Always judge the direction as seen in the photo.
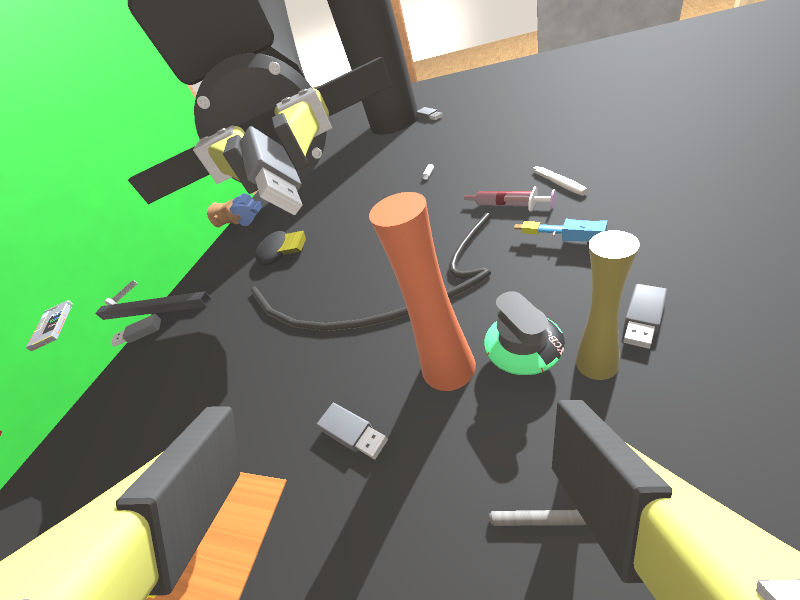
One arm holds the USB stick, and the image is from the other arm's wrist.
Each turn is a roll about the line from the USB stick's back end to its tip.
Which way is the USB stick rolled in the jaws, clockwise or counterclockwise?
Counterclockwise
